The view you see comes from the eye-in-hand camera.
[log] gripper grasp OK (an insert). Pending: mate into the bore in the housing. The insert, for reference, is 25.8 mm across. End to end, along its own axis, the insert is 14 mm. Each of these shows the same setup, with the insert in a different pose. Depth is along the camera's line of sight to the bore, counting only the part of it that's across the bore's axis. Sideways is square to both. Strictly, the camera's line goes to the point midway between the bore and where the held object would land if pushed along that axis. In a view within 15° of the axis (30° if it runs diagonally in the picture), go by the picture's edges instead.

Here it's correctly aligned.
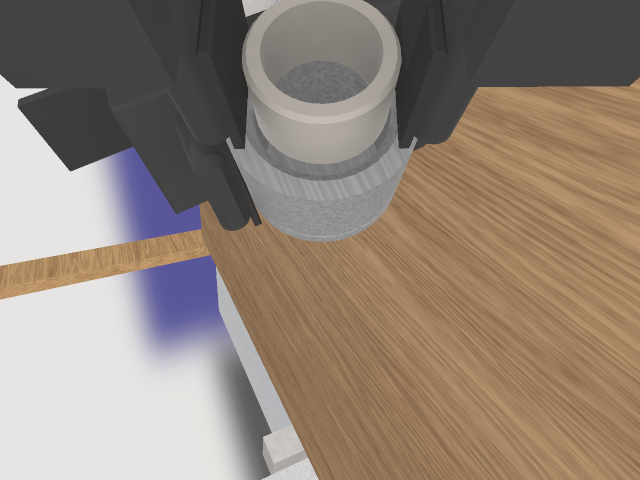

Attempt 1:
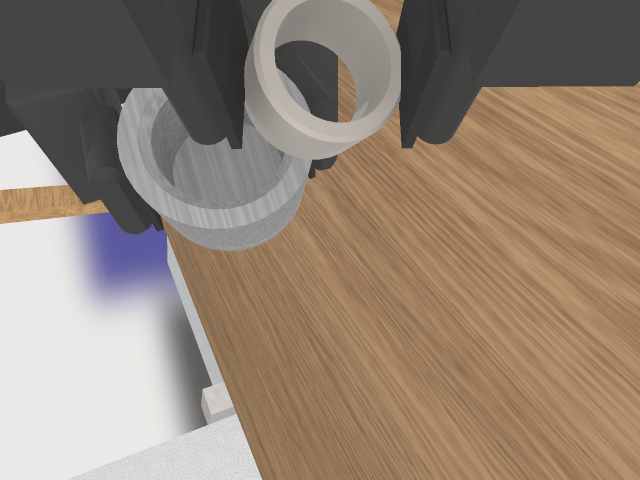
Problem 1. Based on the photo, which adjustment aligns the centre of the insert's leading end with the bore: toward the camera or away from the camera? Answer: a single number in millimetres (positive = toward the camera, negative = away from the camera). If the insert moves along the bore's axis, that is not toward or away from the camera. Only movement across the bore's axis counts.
+4.7

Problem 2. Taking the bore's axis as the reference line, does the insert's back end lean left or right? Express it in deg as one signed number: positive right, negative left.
+11

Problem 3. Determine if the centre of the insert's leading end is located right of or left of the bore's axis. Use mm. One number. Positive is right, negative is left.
+17.9

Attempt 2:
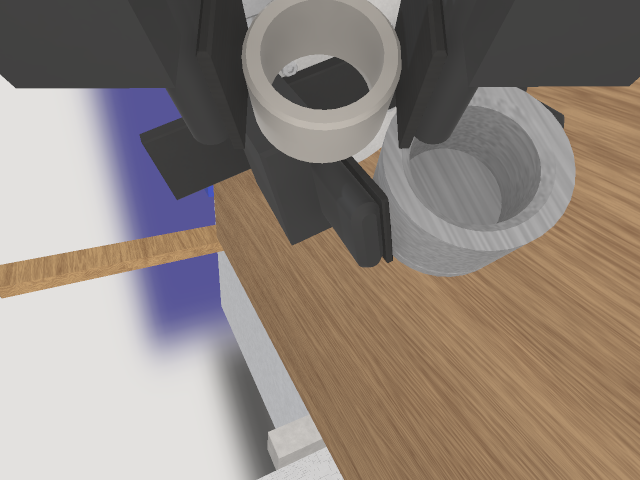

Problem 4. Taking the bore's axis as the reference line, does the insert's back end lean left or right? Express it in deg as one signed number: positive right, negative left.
+3

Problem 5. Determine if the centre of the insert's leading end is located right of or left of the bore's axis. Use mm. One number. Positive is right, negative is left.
-33.5

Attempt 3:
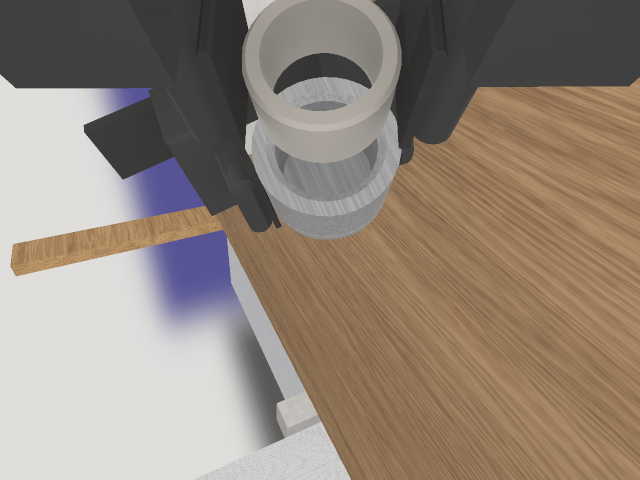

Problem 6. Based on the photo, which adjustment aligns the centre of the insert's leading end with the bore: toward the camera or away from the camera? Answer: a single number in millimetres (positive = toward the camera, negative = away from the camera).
-4.1

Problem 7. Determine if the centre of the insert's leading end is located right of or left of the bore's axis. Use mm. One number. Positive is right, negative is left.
-0.3

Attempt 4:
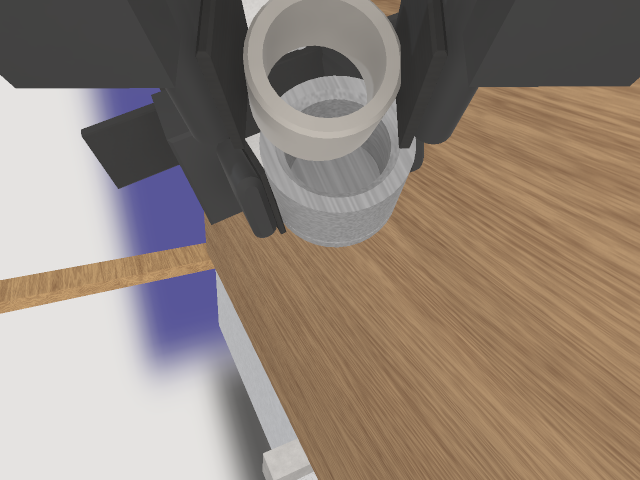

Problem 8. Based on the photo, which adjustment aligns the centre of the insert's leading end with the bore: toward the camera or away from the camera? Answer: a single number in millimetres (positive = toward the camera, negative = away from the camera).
-5.1

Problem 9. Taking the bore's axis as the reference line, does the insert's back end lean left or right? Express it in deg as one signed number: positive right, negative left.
+7

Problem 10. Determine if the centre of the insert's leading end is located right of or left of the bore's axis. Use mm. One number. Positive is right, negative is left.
-4.8

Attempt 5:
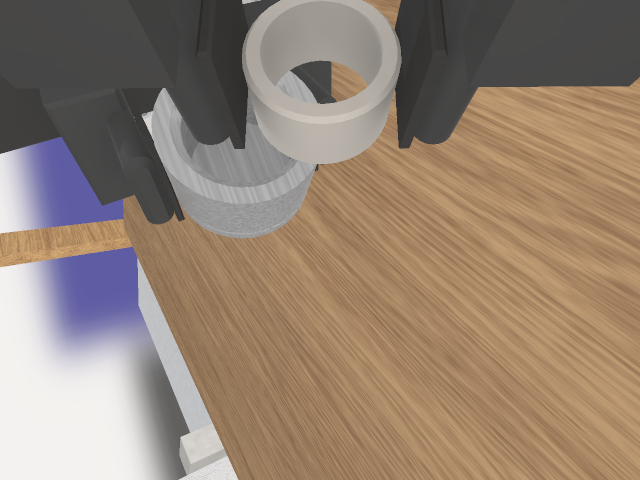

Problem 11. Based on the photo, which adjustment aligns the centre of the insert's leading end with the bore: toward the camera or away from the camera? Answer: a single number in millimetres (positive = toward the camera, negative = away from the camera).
-3.6

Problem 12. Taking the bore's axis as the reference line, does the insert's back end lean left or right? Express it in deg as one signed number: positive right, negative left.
-10

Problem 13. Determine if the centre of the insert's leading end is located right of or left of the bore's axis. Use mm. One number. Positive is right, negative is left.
+16.2

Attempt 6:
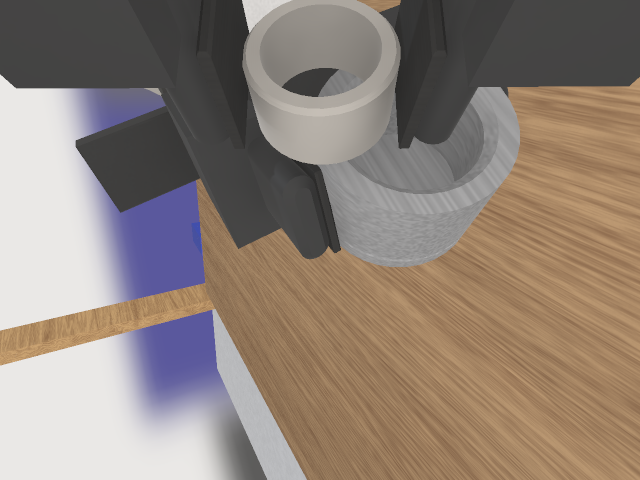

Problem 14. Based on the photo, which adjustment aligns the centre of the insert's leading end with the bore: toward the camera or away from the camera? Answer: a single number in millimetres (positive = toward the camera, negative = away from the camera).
+0.3

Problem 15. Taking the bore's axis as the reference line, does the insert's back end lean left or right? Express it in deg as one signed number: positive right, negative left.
-2

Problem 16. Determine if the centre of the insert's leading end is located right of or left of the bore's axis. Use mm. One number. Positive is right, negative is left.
-17.7

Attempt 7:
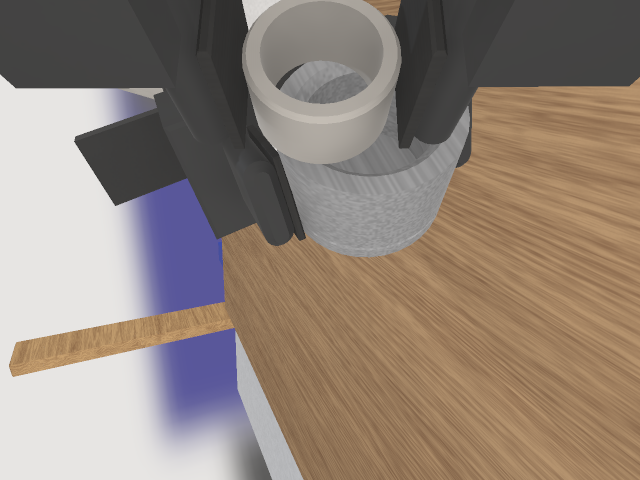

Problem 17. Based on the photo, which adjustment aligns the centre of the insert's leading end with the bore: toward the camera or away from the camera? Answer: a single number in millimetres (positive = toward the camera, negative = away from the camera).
-1.1

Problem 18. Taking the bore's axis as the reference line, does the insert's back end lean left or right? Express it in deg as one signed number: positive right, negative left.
+3

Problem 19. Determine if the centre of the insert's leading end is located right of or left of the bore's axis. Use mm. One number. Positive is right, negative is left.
-9.3
